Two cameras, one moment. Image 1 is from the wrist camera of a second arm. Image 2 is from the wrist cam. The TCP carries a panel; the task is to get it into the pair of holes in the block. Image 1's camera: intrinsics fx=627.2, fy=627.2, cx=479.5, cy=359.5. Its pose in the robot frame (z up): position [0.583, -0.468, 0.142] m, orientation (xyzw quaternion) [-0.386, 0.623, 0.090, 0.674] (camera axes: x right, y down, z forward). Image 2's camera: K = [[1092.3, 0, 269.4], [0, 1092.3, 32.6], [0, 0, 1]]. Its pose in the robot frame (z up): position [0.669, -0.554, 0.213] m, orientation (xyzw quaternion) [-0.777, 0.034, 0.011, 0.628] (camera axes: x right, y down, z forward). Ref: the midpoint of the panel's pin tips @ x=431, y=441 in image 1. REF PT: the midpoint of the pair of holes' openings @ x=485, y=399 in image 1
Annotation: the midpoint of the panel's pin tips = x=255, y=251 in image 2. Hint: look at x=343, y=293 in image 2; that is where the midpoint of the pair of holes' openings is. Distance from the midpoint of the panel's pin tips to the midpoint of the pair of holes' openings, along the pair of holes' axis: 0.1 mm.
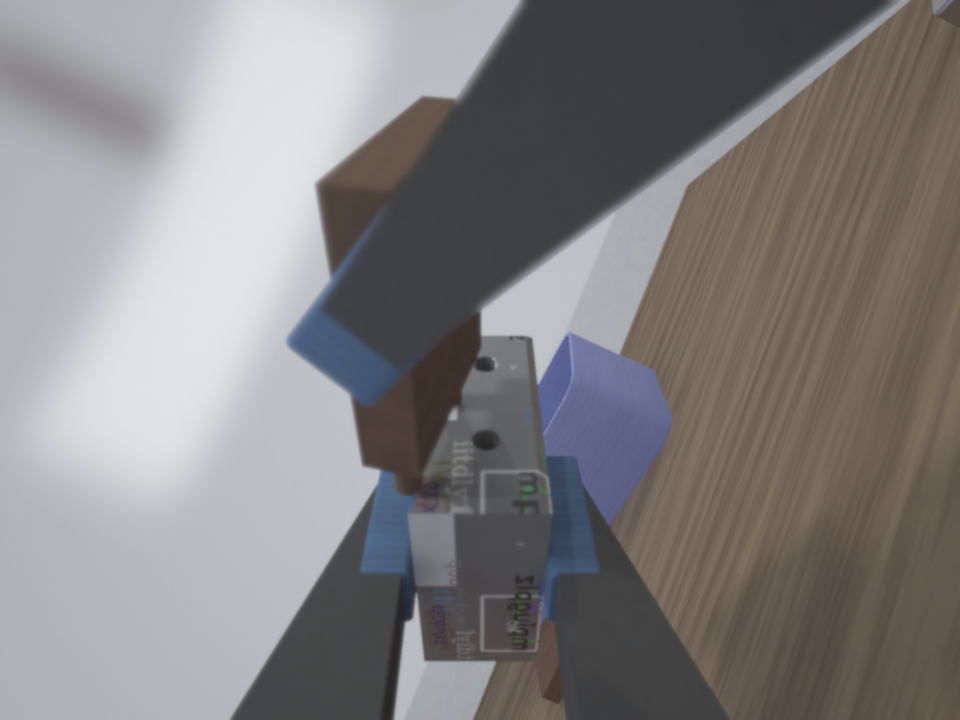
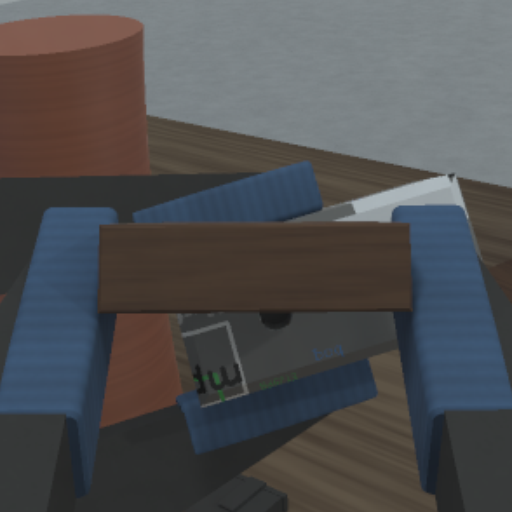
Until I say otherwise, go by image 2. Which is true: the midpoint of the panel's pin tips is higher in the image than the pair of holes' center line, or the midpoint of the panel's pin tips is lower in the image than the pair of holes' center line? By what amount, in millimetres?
7 mm higher
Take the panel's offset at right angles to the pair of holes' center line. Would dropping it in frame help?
Yes
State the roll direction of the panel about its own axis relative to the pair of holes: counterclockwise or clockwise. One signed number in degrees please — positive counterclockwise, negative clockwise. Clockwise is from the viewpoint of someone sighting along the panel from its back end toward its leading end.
-16
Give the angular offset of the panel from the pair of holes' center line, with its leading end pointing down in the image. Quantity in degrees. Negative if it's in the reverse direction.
0
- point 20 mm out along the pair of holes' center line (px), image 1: x=486, y=324
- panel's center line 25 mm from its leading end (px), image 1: x=424, y=342
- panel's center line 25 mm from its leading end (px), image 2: x=255, y=257
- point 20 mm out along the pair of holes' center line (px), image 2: x=353, y=301
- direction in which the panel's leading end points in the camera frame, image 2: [-0.01, 0.17, 0.99]
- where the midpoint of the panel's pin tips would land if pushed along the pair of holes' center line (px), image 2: x=255, y=251
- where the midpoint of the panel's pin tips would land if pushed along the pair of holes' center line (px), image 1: x=431, y=441
